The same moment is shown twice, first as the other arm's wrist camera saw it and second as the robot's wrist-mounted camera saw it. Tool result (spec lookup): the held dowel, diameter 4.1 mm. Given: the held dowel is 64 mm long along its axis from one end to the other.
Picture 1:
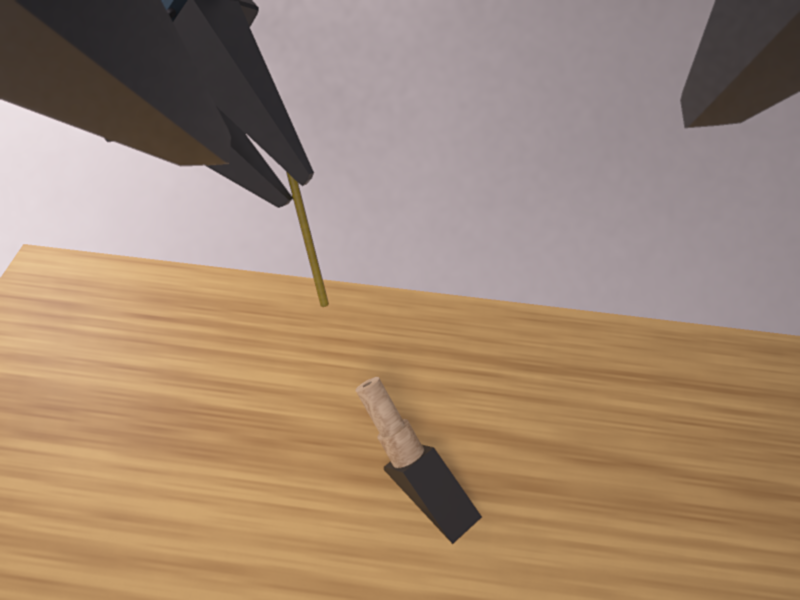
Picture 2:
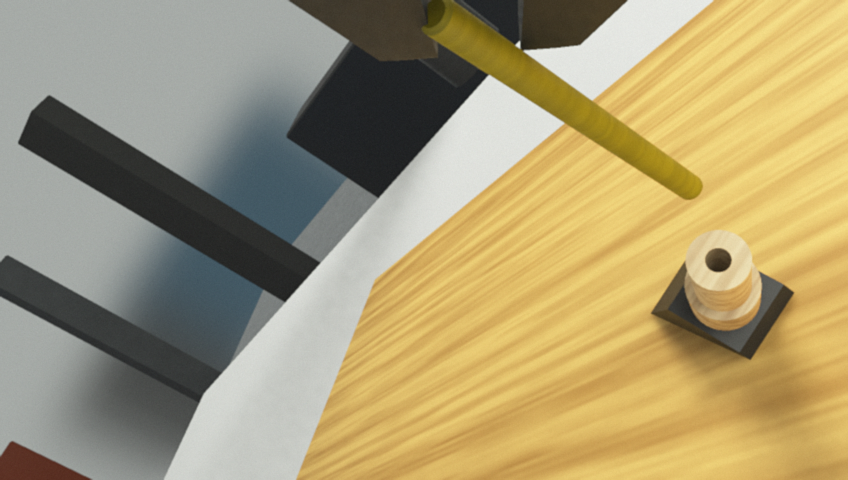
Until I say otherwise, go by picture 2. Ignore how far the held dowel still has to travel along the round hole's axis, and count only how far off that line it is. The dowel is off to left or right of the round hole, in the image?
Left

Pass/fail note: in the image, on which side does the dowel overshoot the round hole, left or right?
Left

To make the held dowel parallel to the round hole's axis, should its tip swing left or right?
left

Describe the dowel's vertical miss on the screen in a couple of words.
Too far up

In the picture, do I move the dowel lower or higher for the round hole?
Move it lower in the picture.
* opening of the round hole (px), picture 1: (367, 384)
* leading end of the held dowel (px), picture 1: (325, 306)
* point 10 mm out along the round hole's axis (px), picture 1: (357, 366)
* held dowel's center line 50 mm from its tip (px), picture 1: (297, 197)
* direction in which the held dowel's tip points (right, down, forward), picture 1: [0.20, 0.93, 0.31]
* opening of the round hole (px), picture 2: (718, 260)
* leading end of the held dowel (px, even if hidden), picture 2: (691, 188)
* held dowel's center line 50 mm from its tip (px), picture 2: (515, 69)
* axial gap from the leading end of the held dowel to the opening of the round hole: 42 mm
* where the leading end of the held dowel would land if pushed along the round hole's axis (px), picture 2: (705, 251)
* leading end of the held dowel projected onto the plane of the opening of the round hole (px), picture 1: (369, 384)
